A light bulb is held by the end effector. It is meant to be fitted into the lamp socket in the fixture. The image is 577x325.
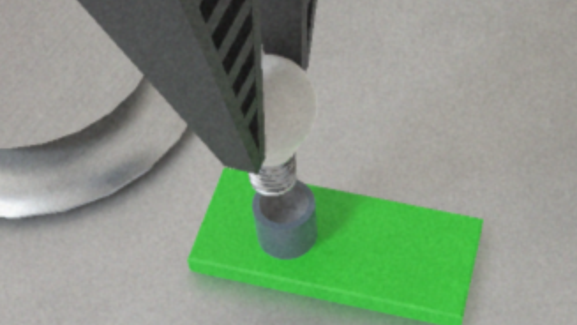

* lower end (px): (273, 177)
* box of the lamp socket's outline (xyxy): [259, 183, 307, 223]
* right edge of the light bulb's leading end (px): (296, 175)
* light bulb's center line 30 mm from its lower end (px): (265, 93)
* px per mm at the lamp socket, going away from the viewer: 3.2
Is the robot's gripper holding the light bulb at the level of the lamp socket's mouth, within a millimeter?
no
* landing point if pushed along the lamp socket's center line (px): (276, 203)
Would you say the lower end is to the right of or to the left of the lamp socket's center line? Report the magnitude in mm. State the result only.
left, 1.7 mm
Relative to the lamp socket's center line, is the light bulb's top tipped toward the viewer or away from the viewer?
away
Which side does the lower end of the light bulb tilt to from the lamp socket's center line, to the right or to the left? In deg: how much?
left, 2°
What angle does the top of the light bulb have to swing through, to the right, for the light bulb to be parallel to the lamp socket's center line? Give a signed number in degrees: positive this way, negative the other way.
-2
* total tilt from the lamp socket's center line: 3°
